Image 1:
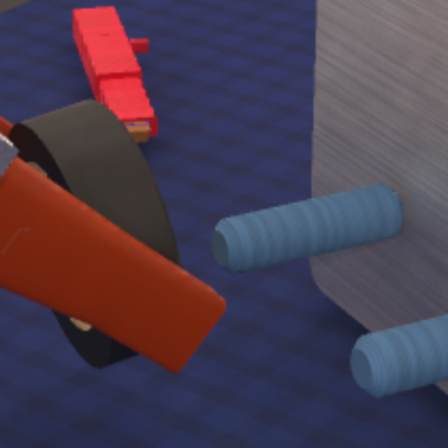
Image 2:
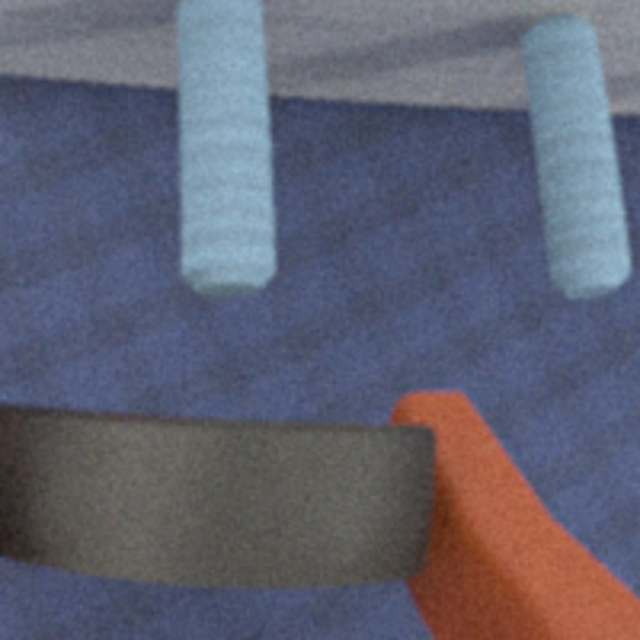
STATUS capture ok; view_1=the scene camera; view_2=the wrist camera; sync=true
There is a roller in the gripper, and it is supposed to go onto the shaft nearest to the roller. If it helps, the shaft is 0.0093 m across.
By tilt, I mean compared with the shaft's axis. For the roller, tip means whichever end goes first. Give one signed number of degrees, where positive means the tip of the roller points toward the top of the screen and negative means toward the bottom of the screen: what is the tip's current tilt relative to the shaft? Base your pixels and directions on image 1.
7
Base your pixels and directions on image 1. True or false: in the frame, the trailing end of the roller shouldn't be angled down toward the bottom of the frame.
True
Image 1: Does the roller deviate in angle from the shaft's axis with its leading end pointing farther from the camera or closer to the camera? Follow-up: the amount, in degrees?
6° closer
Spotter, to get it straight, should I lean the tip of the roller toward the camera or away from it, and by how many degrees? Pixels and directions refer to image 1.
Away from the camera, 6°
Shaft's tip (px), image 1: (220, 248)
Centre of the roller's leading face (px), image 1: (131, 220)
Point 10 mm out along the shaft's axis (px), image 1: (164, 261)
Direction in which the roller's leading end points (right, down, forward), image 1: [0.93, -0.32, 0.19]
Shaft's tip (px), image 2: (229, 290)
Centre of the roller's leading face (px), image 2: (210, 418)
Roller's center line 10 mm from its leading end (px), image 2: (199, 524)
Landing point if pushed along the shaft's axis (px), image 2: (209, 273)
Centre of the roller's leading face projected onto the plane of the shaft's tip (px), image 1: (208, 203)
